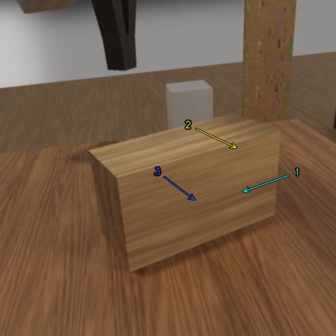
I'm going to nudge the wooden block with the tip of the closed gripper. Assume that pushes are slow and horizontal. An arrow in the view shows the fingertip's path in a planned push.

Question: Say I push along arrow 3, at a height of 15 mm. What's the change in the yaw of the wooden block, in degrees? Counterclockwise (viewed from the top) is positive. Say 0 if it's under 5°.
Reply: -10
